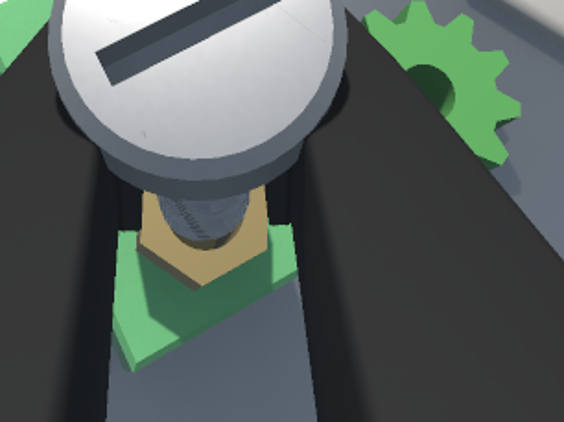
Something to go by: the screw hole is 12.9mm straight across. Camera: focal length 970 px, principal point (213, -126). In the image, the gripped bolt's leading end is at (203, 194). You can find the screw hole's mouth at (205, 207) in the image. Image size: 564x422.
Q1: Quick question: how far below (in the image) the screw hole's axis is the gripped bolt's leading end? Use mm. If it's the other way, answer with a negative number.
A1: 2.7
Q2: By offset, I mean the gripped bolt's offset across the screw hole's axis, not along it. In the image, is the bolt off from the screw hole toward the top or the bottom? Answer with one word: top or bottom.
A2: bottom
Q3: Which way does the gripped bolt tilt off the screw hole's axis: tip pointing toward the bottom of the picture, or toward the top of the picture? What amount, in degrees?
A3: 4 degrees down
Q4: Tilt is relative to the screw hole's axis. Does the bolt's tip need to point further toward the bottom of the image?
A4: No
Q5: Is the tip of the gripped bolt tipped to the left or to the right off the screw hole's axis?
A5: Right
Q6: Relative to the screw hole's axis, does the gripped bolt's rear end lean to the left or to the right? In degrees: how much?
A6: 7 degrees left
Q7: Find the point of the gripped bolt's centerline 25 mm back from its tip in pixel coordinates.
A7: (201, 144)
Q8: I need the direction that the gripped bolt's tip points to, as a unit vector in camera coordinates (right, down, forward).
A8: [0.00, 0.50, 0.87]
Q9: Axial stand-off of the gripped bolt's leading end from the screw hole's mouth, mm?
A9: Hard to tell when looking along the axis: about 25 to 42 mm. A look from the side would help.
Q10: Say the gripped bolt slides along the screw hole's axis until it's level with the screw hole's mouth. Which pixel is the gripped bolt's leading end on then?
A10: (180, 224)
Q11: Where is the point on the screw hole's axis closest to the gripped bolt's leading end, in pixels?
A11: (234, 173)
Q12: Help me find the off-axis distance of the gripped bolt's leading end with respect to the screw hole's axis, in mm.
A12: 4.8
